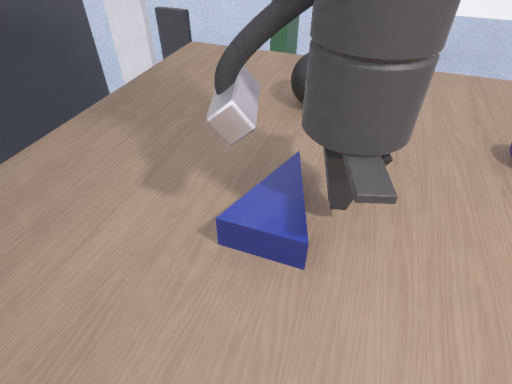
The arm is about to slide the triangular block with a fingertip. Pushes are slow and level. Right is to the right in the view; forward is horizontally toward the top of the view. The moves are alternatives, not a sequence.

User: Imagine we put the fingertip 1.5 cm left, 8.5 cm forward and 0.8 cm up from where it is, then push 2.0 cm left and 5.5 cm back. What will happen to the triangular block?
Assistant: It slides along with almost no turn.

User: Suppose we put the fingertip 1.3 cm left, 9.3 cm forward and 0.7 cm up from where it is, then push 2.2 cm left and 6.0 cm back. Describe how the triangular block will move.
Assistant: It slides along with almost no turn.

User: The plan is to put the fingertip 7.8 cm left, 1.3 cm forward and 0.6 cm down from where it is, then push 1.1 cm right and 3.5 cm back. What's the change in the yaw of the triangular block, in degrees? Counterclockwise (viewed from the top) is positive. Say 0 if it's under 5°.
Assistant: 30

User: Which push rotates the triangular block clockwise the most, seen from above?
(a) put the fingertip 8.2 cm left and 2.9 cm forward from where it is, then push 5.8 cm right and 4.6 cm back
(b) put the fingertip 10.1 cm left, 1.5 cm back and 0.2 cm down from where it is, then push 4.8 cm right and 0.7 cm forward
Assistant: (a)

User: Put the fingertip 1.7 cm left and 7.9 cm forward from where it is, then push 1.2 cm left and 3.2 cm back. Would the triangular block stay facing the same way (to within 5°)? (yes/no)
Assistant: yes

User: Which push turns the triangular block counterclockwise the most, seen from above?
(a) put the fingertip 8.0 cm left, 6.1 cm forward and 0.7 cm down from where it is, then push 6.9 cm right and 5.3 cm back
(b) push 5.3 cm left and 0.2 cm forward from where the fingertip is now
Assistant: (b)

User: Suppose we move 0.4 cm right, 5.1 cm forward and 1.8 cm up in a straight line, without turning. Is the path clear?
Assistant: Yes.

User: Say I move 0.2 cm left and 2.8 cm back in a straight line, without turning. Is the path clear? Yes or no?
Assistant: Yes

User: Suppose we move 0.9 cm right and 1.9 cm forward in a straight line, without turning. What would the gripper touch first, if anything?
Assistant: Nothing
